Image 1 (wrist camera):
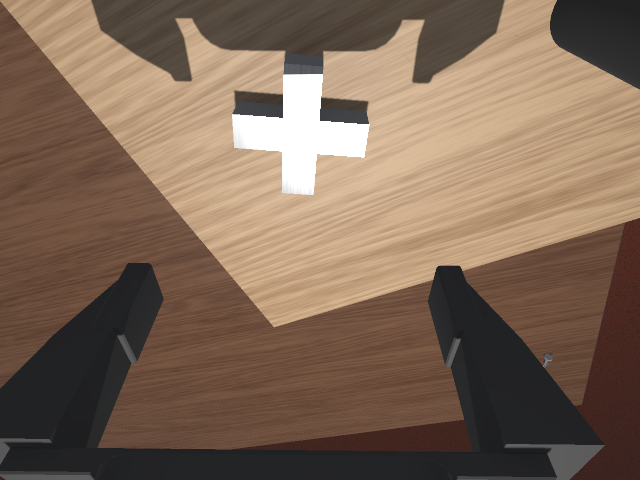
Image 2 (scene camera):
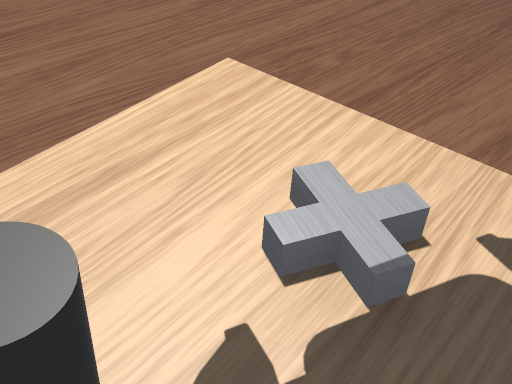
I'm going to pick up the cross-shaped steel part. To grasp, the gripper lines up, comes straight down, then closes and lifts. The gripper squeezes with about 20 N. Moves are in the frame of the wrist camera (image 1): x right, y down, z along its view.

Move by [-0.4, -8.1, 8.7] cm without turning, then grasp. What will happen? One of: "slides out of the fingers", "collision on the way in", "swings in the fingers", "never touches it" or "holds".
holds
